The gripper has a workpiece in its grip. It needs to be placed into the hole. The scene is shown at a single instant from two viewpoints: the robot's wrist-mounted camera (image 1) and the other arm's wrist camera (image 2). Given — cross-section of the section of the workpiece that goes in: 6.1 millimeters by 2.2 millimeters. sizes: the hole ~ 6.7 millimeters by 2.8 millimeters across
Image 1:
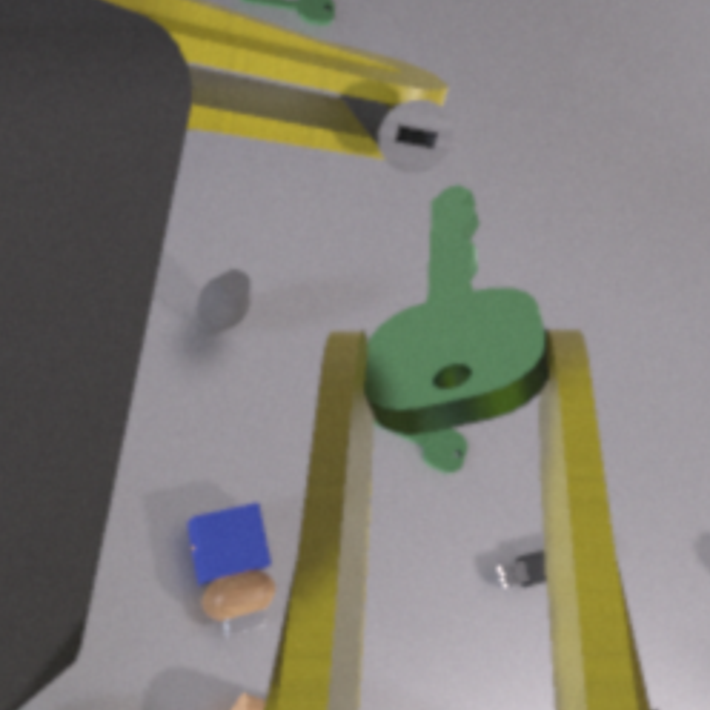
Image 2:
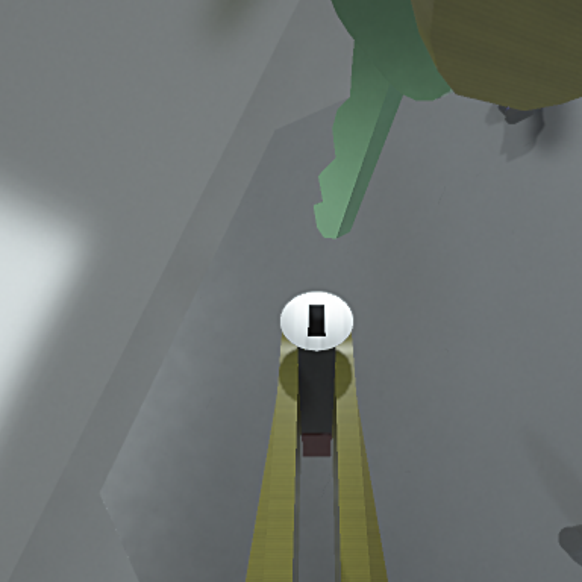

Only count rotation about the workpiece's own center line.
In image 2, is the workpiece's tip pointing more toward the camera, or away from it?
Away
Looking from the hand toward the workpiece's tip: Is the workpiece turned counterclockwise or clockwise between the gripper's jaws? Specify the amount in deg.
Counterclockwise, 14.9°
